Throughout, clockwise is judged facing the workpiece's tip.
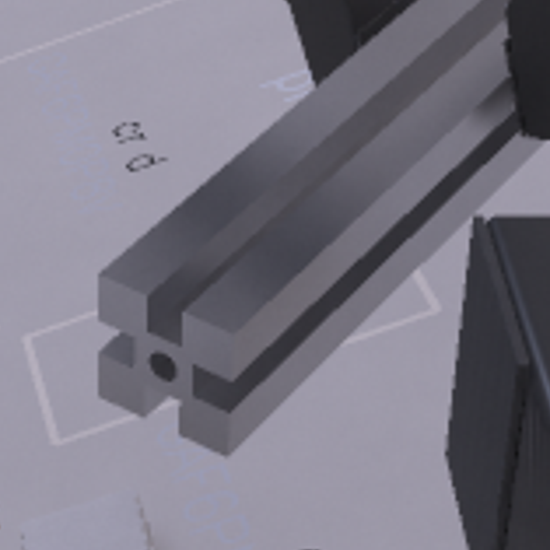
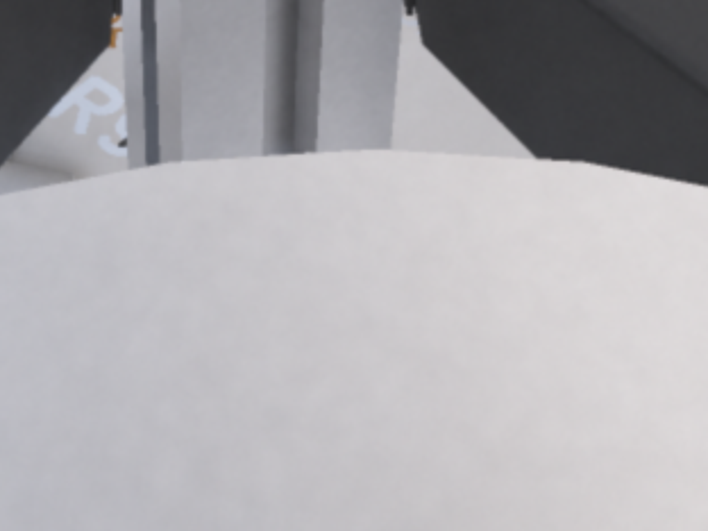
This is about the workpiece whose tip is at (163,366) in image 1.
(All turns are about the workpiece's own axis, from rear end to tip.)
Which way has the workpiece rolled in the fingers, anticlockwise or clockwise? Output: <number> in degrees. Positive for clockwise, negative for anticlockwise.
18

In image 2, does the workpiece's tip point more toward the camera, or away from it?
Away

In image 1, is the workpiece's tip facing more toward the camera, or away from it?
Toward
